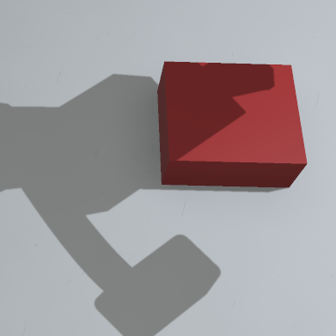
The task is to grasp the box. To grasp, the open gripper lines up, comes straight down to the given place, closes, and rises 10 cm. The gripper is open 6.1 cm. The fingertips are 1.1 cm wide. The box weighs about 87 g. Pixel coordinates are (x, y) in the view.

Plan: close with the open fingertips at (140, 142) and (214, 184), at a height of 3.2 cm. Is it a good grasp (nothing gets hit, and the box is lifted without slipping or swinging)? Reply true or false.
false
